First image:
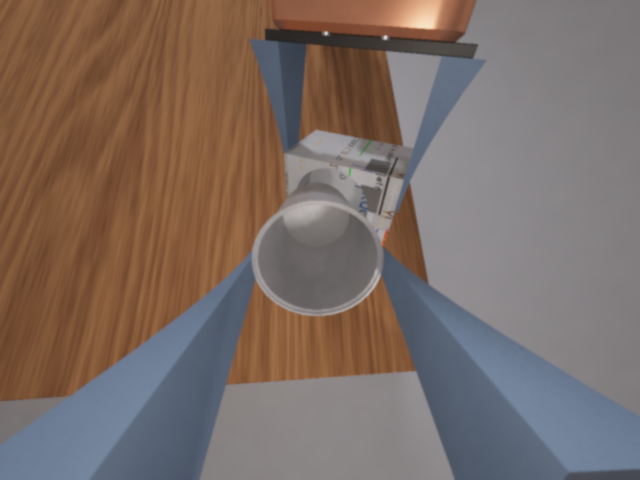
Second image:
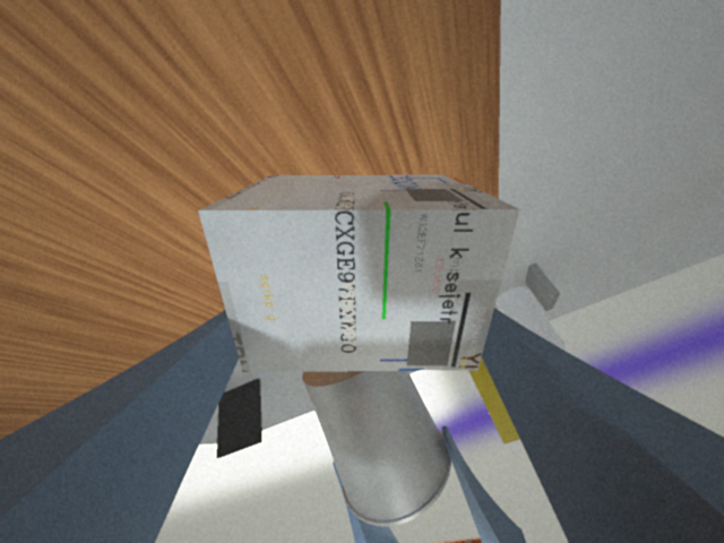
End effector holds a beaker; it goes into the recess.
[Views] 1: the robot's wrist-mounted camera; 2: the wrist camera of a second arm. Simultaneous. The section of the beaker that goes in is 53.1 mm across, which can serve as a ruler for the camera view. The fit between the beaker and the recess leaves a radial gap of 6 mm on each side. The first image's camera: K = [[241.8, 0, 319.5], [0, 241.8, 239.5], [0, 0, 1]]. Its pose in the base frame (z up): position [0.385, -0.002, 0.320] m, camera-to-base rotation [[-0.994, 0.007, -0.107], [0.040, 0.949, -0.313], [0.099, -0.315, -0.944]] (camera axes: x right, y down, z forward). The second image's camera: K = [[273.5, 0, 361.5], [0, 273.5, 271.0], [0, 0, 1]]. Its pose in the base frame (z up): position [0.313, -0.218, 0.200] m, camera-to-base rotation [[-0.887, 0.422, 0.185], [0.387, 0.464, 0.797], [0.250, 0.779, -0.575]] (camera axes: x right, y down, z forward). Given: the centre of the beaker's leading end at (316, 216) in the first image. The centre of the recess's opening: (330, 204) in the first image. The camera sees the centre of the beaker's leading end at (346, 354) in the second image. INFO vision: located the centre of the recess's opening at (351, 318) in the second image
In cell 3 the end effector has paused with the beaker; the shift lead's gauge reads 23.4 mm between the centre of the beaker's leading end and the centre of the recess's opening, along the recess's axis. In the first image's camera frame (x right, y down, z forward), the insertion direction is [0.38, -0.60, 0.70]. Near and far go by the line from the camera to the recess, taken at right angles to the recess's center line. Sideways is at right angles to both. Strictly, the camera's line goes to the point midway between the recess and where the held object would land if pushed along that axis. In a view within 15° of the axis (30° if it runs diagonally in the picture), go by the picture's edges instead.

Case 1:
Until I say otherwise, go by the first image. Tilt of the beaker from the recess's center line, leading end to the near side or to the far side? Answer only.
far side
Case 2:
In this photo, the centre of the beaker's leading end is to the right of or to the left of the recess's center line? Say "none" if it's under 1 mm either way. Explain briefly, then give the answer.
Leading end at (316, 216), recess at (330, 204)
Gap along the axis ≈ 23.4 mm
Pushed straight in, it lands at (327, 201)
Its miss has a component of 4.2 px left
Scale that way ≈ 1.17 px/mm
Offset = 4.2 / 1.17 = 3.6 mm
So: left
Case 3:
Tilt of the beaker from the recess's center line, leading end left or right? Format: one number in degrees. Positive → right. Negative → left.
-12
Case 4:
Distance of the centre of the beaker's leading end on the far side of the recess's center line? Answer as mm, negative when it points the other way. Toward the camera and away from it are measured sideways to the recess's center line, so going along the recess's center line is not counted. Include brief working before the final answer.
The first image: leading end at (316, 216), recess at (330, 204)
The second image: leading end at (346, 354), recess at (351, 318)
Let g be the gap along the axis, d the offset away from the first image's camera, and s the offset to the right in the first image
s ≈ -3.6 mm
In the first image it looks 13.6 mm out along the axis: 0.61 g + 0.8 d + 0.01 s = 13.6
In the second image it looks 19.9 mm out along the axis: 0.8 g - 0.55 d - 0.24 s = 19.9
Solving: g = 23.3 mm, d = -0.7 mm
So: -0.7
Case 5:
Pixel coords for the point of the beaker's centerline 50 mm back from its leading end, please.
(317, 244)
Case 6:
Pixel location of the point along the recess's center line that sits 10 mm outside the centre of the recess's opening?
(325, 211)
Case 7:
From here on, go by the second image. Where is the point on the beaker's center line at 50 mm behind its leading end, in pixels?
(380, 430)
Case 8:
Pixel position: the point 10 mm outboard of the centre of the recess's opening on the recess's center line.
(351, 333)
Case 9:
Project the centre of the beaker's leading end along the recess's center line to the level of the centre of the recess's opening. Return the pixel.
(345, 320)
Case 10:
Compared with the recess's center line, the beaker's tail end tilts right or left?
right
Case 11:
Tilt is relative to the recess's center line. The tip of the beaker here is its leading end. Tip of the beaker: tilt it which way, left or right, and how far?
21° to the right
